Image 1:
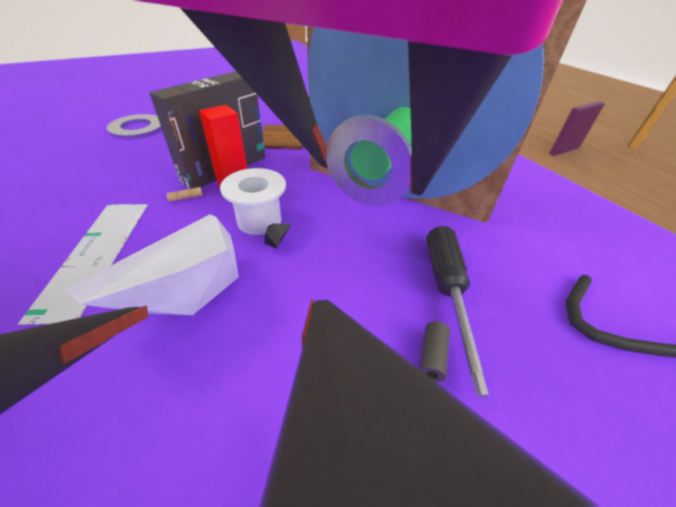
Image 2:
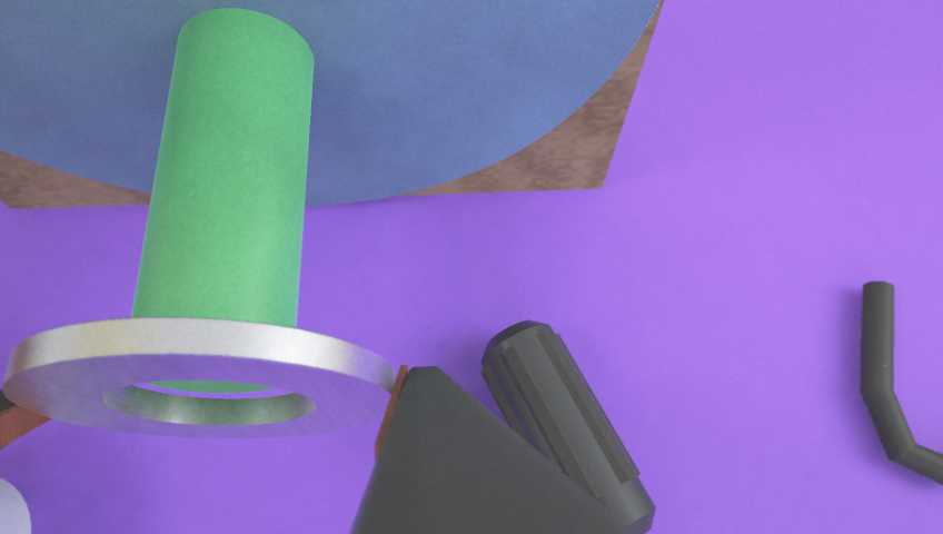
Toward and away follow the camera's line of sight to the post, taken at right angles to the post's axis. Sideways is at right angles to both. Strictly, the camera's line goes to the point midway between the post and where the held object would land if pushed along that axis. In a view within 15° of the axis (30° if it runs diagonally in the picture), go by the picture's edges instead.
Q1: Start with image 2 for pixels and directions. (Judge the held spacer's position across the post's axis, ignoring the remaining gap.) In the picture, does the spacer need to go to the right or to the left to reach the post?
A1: It needs to go to the left.
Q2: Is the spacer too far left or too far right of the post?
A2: right
